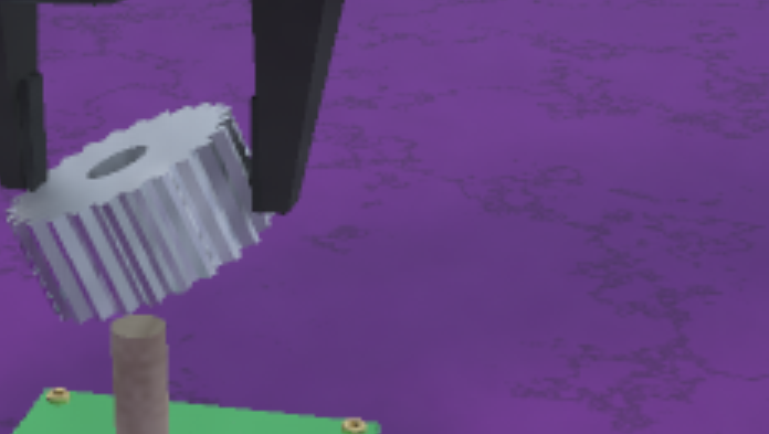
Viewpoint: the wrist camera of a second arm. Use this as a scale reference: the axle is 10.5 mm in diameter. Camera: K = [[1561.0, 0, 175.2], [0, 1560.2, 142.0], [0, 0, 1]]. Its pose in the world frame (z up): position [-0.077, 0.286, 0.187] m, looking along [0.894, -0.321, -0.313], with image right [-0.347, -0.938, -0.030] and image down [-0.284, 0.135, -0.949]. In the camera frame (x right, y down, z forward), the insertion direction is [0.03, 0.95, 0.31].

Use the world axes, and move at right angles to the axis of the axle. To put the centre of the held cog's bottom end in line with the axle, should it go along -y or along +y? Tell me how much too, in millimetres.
+y, 4.4 mm
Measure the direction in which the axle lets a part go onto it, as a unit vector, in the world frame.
[0.00, 0.00, -1.00]
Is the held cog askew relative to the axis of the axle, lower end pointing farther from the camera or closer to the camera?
Closer
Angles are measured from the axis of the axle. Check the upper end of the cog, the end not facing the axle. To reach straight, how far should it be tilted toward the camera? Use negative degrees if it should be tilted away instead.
3°
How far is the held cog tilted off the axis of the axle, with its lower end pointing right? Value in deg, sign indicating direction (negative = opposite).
23
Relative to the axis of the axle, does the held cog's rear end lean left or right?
Left
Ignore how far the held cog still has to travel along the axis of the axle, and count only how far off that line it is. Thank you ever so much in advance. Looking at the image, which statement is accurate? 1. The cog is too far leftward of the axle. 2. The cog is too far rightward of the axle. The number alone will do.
2
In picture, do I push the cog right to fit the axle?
No
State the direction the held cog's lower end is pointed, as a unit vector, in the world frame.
[-0.17, -0.35, -0.92]
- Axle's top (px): (138, 325)
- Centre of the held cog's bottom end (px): (163, 256)
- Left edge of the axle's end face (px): (110, 326)
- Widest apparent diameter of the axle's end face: 55 px
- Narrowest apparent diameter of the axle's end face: 23 px
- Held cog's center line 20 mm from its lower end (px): (117, 162)
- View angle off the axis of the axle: 65°
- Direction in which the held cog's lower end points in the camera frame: [0.42, 0.87, 0.25]
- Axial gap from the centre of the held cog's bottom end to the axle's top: 14.6 mm
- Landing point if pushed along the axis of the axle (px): (165, 328)
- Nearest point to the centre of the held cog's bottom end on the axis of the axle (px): (135, 253)
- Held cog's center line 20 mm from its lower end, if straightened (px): (159, 153)
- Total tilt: 23°
